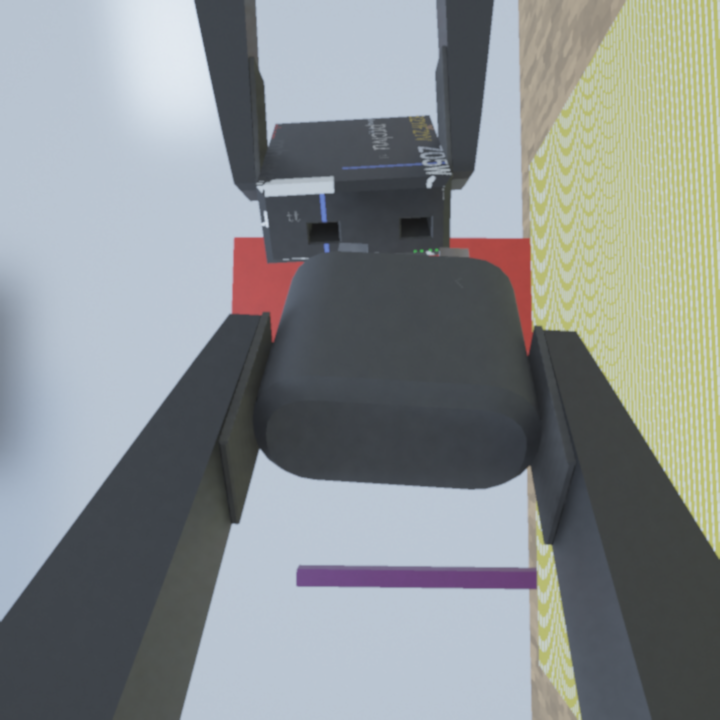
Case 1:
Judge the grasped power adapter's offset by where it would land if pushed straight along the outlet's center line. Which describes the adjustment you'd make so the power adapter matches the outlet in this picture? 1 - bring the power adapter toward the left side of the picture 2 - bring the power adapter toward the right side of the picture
1

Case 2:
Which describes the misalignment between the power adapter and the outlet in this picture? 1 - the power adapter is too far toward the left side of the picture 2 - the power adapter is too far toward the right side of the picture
2

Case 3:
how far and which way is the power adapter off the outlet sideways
7.0 mm right

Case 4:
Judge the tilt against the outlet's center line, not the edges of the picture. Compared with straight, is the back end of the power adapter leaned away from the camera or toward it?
Away from the camera

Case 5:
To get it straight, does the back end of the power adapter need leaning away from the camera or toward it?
Toward the camera

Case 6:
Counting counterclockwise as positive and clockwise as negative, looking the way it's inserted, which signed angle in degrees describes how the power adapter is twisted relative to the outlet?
-4°

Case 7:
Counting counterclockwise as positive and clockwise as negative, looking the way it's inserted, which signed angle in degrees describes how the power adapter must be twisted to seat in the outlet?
4°

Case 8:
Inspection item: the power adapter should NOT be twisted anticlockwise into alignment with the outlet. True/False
False

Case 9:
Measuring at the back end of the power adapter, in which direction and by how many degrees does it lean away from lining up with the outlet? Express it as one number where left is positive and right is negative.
+5°

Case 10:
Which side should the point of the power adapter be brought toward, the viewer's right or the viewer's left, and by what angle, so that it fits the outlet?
The viewer's left, 5°

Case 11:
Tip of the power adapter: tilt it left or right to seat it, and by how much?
Left by 5°
